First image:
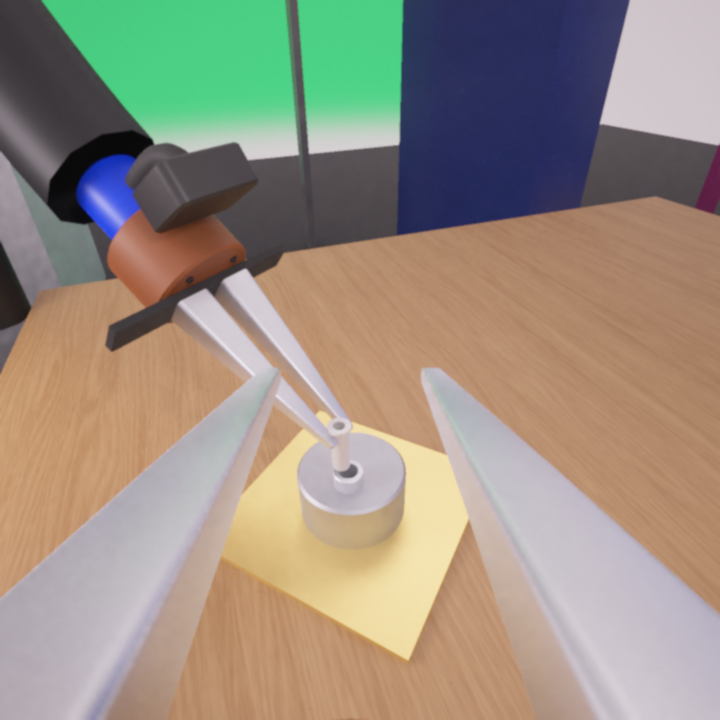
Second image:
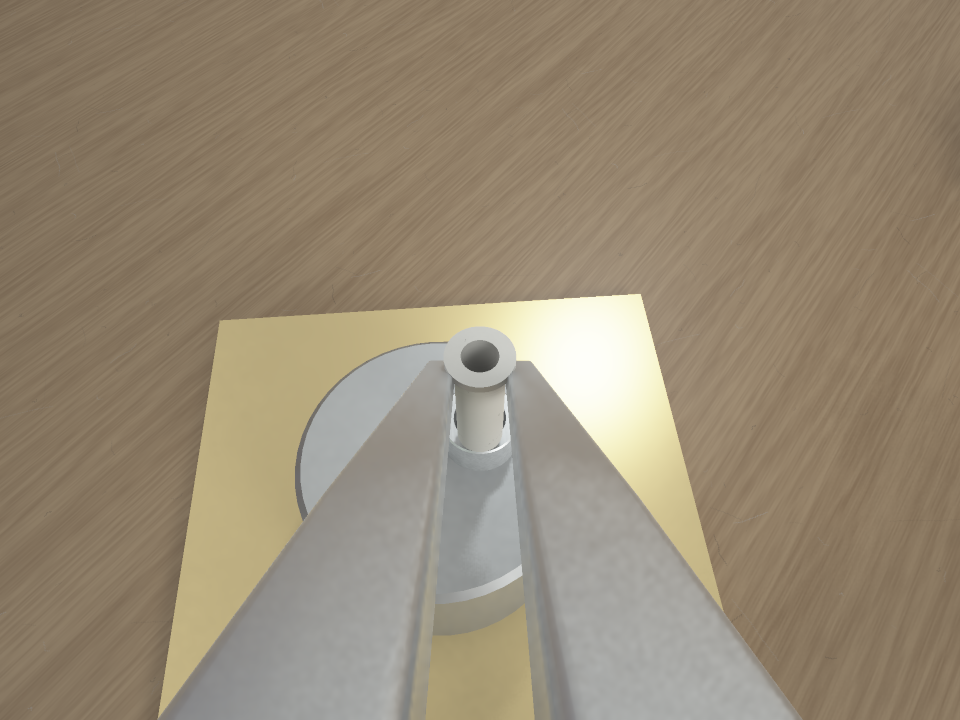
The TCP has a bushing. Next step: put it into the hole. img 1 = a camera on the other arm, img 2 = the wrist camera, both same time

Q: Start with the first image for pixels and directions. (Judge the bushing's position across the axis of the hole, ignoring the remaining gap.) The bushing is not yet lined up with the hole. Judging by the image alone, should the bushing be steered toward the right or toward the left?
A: Toward the right
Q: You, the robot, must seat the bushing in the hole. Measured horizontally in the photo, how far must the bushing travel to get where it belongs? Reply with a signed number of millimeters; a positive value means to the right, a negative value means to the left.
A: +4.2 mm
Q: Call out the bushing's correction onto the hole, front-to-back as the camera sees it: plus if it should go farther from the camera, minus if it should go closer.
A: -3.1 mm
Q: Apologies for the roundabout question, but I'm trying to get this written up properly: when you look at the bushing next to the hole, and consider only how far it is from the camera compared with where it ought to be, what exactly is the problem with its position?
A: It's too far from the camera
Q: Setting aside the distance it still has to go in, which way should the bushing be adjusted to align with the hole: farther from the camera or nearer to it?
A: Nearer
